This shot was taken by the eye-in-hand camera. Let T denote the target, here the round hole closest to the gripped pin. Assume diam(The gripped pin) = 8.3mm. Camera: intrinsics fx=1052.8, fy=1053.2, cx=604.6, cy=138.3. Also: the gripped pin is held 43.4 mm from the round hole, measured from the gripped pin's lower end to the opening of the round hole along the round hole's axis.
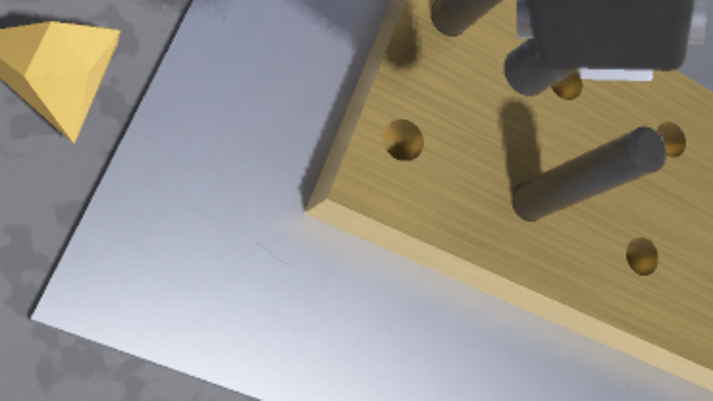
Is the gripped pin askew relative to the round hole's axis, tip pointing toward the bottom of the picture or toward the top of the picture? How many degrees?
down, 1.2°
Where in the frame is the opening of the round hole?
[403, 140]
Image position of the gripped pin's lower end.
[522, 74]
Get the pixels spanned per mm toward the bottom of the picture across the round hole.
4.9
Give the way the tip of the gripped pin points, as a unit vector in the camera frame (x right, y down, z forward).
[-0.54, 0.28, 0.79]
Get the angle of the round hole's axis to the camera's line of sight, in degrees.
27.4°
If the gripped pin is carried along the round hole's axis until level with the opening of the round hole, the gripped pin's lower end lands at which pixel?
[417, 142]
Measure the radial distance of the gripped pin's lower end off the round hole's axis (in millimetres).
2.9 mm
